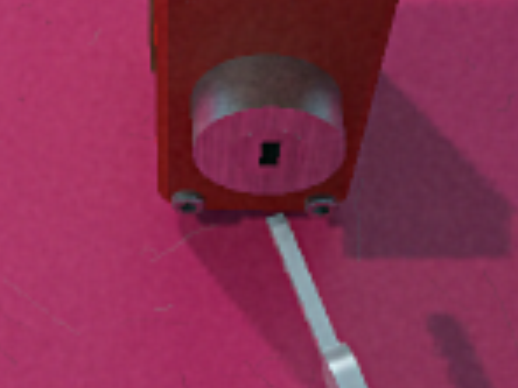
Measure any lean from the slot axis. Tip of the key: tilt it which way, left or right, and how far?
17° to the right
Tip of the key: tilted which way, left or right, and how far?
17° to the left
